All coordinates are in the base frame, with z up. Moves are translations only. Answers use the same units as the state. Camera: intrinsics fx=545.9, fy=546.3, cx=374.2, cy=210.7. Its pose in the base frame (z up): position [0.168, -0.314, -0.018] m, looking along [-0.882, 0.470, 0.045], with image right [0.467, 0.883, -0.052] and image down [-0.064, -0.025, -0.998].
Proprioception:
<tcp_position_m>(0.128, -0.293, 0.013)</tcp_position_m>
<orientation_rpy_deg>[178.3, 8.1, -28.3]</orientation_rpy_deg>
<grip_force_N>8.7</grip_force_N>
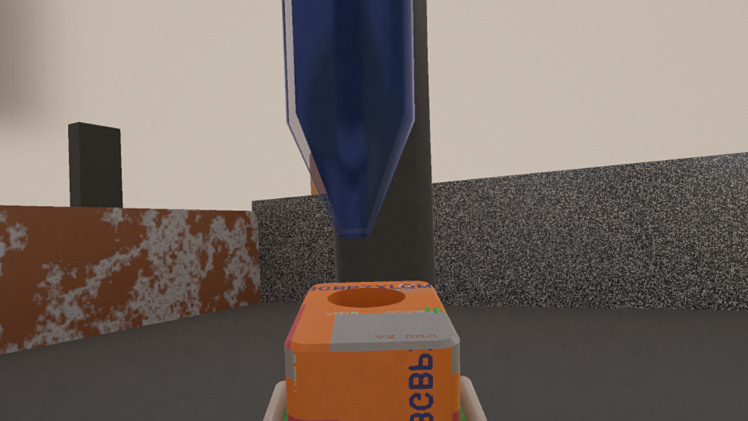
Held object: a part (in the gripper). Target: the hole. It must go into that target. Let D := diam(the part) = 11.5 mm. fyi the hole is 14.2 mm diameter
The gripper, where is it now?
(0.128, -0.293, 0.013)
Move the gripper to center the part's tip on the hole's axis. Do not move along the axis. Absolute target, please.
(0.087, -0.271, 0.020)
